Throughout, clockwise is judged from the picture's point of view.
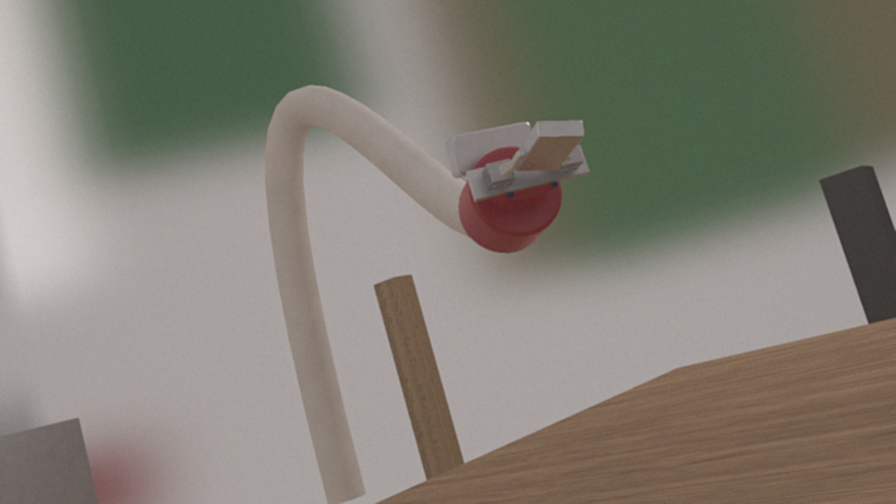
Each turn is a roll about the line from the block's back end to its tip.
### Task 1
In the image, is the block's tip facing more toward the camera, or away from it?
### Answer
toward

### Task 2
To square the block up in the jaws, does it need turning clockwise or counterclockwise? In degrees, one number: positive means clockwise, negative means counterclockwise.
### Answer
-11.6

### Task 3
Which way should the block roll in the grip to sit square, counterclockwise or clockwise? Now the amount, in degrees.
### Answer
11.6° counterclockwise
